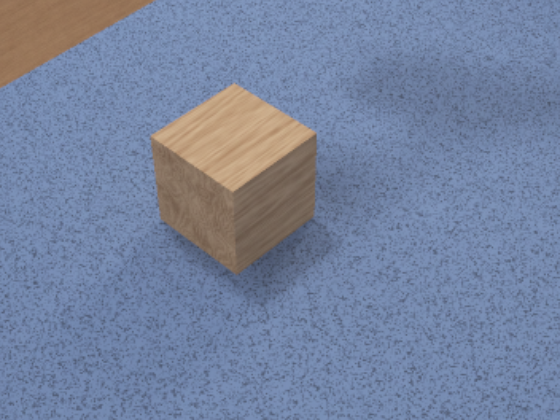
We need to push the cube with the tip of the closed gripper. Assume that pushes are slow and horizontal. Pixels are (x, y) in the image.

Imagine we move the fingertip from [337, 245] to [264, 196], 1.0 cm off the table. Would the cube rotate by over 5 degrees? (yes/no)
yes
